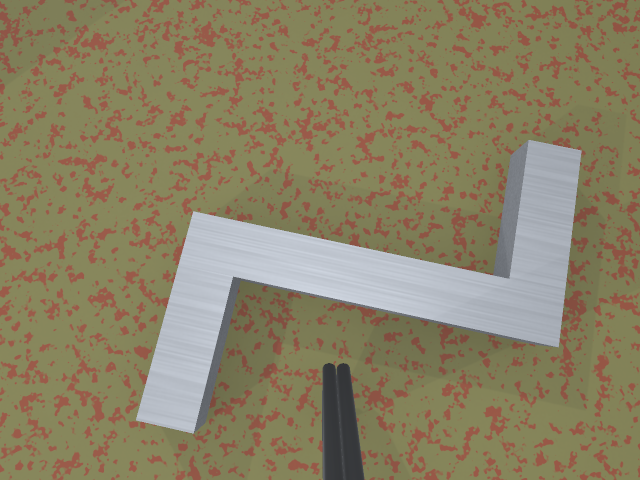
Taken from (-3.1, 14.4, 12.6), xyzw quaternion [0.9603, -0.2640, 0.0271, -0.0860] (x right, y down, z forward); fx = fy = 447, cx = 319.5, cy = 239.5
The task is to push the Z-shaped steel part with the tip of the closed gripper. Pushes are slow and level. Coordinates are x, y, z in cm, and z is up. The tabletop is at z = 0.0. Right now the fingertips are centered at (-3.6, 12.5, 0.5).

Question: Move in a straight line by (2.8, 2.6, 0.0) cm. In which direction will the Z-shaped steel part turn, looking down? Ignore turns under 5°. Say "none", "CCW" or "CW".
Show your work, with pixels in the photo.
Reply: The push goes from (335, 393) to (373, 252).
In the photo, it goes mostly up.
The center of mass is at (368, 279).
The push's line passes through the center of mass.
Pushing up, through the center of mass, slides it with almost no turn.
Answer: none

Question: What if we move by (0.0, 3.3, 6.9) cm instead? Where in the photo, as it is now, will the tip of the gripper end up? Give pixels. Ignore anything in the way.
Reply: (214, 234)
